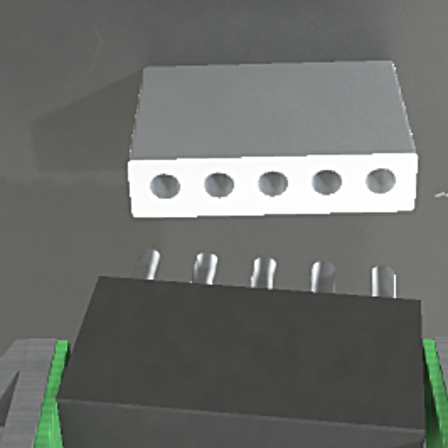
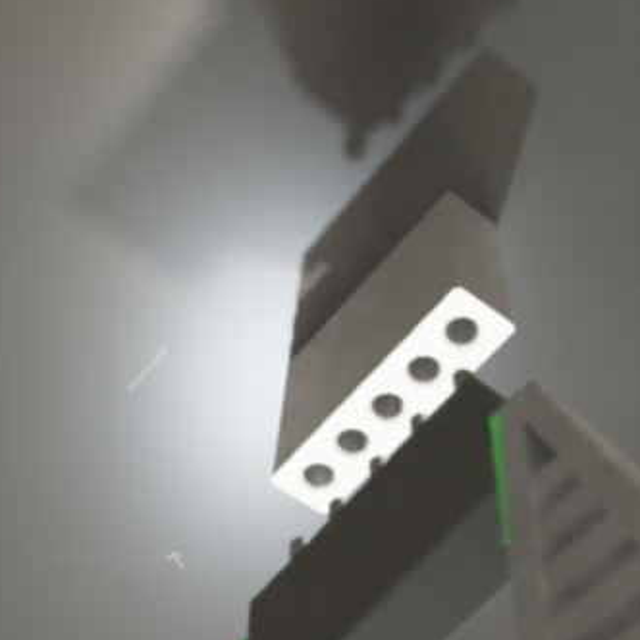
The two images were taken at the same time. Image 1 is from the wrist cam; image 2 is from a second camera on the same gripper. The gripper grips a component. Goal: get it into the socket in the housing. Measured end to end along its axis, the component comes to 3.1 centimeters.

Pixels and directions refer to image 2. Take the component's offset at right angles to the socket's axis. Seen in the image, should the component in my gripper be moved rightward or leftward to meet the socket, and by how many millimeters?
Rightward, 1 mm

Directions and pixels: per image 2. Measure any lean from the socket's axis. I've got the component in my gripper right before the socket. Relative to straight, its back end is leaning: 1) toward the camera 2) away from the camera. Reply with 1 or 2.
1

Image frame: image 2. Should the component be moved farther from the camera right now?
Yes

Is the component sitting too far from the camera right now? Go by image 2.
No

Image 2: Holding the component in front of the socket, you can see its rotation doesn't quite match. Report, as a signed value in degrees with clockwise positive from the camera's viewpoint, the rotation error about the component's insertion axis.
+2 degrees

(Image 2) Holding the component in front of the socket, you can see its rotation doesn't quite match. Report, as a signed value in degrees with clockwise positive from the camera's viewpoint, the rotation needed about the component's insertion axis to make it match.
-2 degrees

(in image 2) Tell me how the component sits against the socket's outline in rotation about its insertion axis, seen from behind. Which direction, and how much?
Clockwise, 2 degrees

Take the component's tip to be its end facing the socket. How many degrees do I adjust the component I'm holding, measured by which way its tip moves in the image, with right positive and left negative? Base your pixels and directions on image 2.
4°

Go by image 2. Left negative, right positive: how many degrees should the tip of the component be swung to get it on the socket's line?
4°

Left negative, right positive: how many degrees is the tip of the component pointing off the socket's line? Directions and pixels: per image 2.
-4°
